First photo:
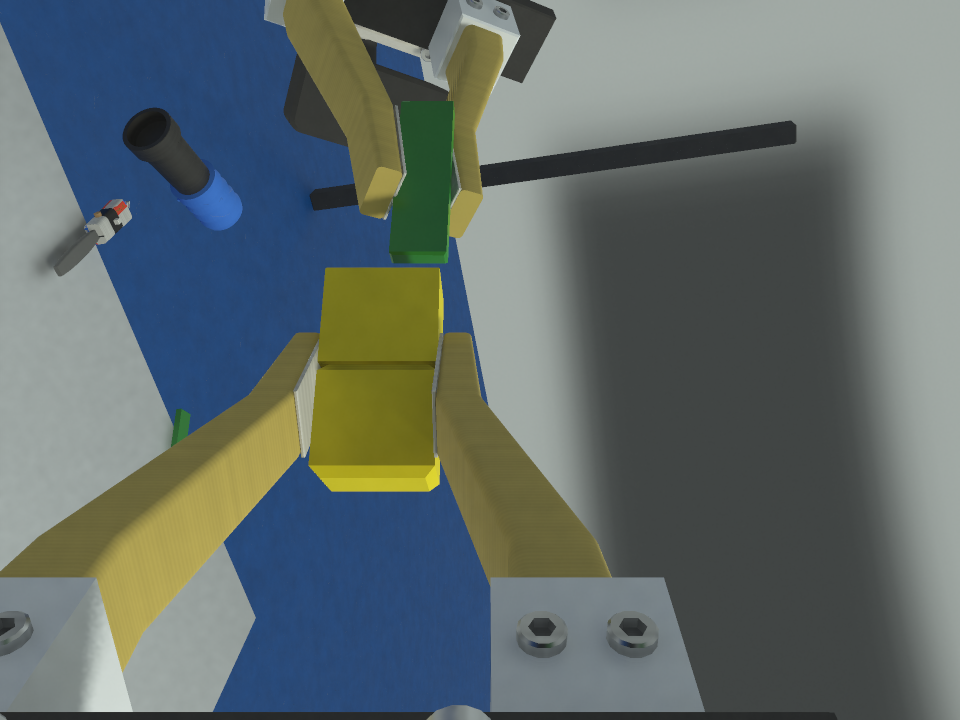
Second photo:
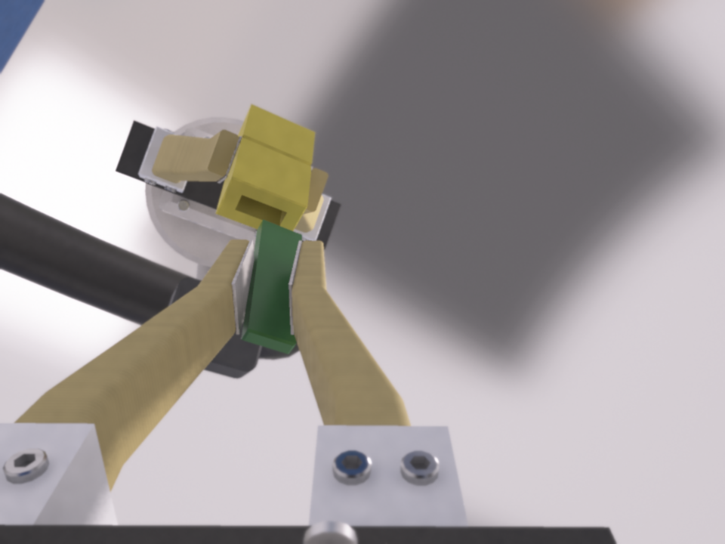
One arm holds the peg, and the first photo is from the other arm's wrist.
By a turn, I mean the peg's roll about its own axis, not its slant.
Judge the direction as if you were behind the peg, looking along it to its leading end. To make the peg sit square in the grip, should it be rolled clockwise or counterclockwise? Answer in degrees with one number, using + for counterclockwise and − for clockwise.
28
